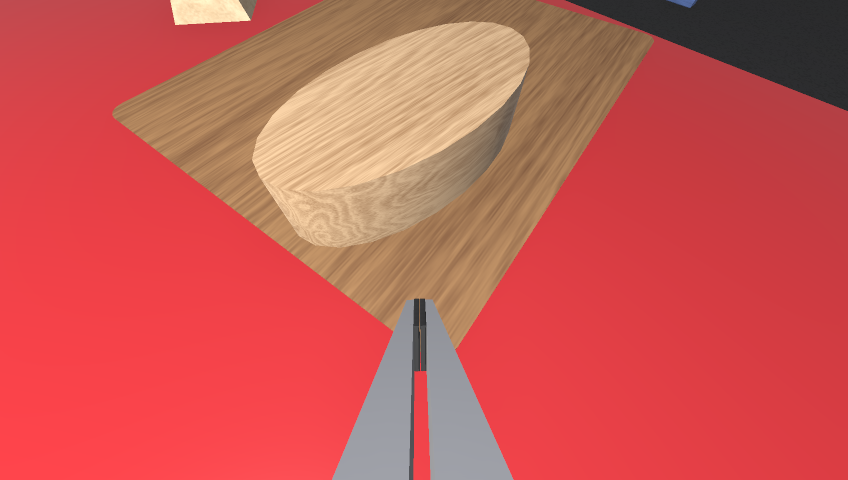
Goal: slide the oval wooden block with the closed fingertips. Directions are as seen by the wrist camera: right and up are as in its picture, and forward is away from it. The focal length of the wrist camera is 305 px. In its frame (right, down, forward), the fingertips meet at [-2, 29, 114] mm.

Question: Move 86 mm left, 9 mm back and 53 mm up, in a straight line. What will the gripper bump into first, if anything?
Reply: Nothing

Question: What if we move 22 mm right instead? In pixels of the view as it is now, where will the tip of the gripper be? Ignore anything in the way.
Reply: [478, 318]

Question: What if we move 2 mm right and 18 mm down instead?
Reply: [425, 366]

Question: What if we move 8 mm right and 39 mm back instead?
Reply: [448, 359]
